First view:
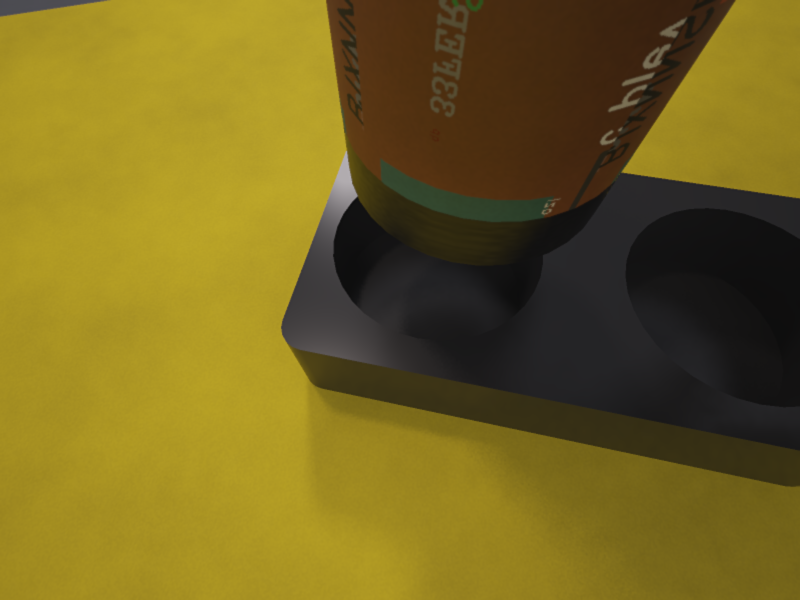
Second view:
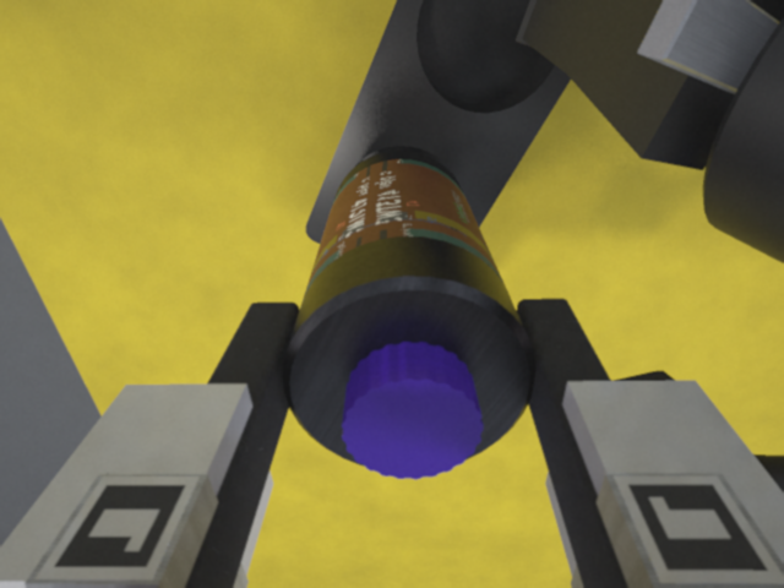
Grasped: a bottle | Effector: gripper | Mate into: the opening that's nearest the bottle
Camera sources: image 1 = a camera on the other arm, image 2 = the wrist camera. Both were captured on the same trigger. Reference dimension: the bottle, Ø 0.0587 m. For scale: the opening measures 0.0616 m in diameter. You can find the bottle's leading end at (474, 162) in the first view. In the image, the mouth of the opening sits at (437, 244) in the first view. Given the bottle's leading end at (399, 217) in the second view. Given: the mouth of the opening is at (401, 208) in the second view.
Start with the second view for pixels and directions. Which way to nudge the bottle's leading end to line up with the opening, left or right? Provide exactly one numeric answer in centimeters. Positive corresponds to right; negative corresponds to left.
0.06

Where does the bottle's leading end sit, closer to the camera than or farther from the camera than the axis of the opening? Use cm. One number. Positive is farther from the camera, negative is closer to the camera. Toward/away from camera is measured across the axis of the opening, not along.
-0.68

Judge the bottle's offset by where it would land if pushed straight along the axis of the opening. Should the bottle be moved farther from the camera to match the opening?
Yes

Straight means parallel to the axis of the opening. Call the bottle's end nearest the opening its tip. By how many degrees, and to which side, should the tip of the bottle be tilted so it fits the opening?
2° to the right

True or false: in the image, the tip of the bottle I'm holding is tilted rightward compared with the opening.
False

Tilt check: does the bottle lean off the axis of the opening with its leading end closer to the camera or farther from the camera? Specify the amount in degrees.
0°

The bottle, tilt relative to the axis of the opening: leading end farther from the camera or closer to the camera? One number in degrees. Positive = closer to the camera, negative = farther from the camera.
0
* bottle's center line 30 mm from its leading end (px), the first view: (501, 38)
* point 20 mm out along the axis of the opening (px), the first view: (442, 197)
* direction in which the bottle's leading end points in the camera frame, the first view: [-0.01, 0.44, 0.90]
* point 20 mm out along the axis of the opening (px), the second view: (400, 223)
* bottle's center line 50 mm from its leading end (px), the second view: (402, 269)
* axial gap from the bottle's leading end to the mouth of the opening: 3.01 cm
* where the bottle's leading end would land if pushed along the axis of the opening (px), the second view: (401, 195)
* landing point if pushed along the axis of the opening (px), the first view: (459, 238)

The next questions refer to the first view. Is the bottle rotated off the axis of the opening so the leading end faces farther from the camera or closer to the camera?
farther
